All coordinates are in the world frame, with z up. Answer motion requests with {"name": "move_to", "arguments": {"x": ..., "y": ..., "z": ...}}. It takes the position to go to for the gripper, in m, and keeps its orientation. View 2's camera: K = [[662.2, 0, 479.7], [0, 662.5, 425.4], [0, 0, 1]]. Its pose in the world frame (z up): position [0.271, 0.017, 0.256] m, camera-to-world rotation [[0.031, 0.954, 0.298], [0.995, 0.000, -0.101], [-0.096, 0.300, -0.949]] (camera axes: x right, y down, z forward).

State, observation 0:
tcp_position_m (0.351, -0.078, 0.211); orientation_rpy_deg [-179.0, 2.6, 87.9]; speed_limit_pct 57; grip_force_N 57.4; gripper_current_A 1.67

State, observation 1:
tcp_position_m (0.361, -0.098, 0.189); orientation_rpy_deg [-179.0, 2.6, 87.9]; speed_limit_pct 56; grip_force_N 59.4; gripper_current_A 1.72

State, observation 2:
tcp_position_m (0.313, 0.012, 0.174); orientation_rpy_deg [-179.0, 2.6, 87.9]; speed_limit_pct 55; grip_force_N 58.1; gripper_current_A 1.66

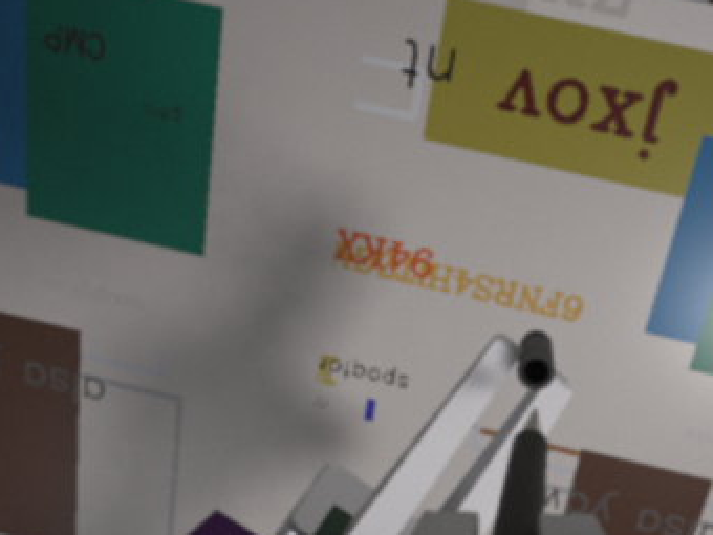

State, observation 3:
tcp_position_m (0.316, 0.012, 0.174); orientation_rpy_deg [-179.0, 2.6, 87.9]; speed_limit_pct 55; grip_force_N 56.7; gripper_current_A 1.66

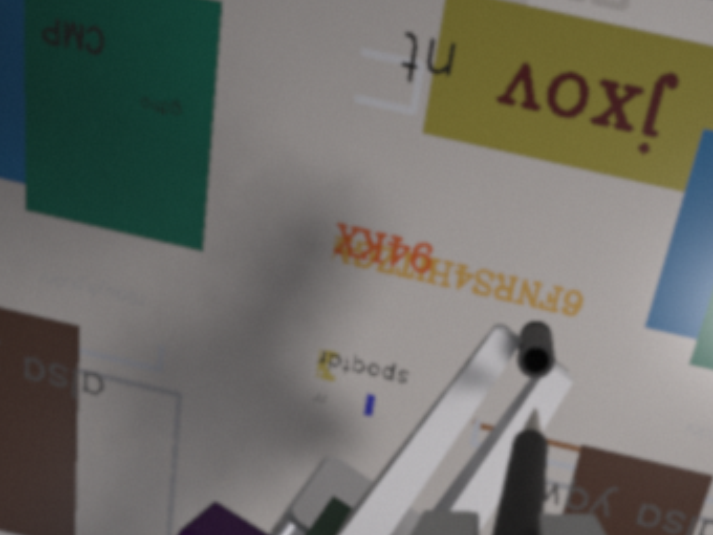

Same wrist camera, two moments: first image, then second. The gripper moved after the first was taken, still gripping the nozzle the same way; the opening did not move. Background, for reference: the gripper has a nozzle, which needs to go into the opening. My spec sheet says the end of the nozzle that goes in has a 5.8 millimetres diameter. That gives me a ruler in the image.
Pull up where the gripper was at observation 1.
(0.361, -0.098, 0.189)
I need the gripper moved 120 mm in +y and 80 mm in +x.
{"name": "move_to", "arguments": {"x": 0.396, "y": 0.132, "z": 0.174}}
